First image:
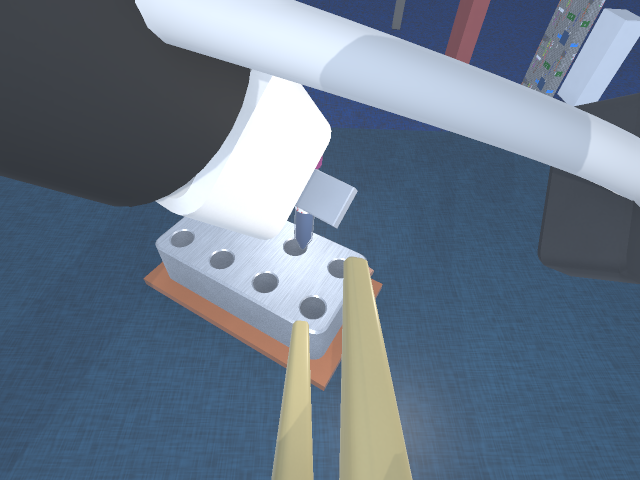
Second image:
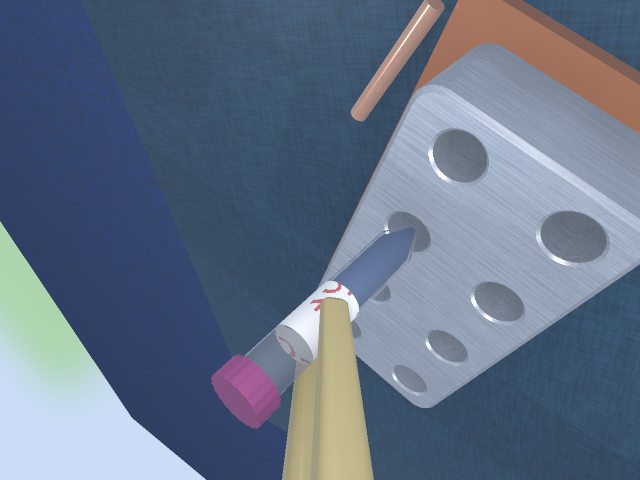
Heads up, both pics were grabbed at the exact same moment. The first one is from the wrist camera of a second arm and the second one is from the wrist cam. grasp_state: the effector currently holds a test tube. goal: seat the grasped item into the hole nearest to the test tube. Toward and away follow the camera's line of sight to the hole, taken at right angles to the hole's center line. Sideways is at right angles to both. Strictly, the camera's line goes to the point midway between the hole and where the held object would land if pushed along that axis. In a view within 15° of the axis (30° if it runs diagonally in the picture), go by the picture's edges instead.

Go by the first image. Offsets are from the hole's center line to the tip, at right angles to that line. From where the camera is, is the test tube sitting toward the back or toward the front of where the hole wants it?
front
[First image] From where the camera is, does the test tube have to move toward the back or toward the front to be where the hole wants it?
back
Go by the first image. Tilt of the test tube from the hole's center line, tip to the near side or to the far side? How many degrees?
1 degree to the near side
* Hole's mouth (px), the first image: [295, 246]
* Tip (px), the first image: [302, 248]
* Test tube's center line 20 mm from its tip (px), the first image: [303, 228]
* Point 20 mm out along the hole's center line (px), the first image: [295, 227]
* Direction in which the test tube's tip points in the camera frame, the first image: [-0.08, 0.68, 0.73]
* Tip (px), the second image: [412, 229]
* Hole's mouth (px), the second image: [406, 233]
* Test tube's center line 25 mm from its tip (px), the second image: [369, 271]
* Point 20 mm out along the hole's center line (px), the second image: [375, 267]
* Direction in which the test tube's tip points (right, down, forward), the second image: [0.63, -0.51, 0.58]
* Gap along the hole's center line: 3.5 mm
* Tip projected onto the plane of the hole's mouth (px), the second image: [418, 223]
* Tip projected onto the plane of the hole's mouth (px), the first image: [302, 251]
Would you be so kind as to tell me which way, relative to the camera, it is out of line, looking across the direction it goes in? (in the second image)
Toward the camera
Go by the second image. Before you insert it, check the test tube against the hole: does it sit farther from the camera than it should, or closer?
Closer
